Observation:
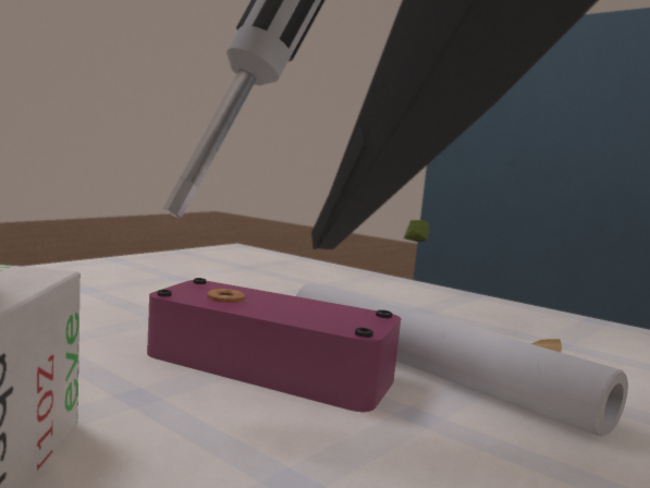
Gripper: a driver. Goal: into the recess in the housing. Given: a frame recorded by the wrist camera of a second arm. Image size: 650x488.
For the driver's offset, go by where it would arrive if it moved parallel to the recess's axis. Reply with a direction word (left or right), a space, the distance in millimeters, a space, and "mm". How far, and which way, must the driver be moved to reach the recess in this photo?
right 18 mm
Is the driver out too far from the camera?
No
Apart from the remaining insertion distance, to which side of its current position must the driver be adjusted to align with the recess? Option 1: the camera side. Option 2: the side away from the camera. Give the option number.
2
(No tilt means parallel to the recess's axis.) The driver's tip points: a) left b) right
a
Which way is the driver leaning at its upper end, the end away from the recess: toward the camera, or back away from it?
Back away from it
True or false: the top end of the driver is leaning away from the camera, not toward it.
True
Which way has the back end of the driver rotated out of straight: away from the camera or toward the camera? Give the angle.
Away from the camera, 13°
